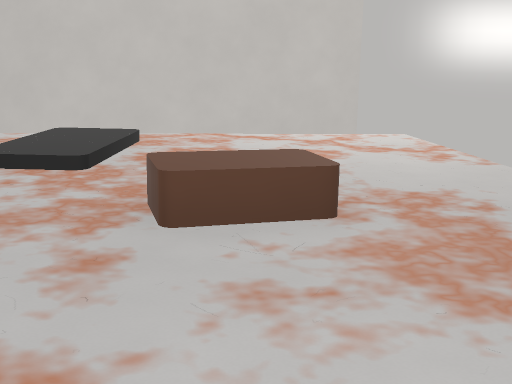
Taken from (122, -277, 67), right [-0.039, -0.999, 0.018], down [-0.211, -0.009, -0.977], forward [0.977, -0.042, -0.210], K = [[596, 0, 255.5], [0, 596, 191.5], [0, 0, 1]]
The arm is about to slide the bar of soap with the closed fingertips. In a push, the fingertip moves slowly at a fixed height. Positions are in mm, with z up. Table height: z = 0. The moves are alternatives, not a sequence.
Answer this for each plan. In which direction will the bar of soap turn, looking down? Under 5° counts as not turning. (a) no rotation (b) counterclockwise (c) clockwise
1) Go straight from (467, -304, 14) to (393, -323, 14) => c
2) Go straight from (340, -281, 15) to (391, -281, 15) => a
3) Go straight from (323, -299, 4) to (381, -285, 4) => a
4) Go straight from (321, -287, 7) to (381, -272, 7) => c
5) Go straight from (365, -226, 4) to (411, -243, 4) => c
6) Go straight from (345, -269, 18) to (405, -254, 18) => c
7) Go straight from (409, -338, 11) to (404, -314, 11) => a
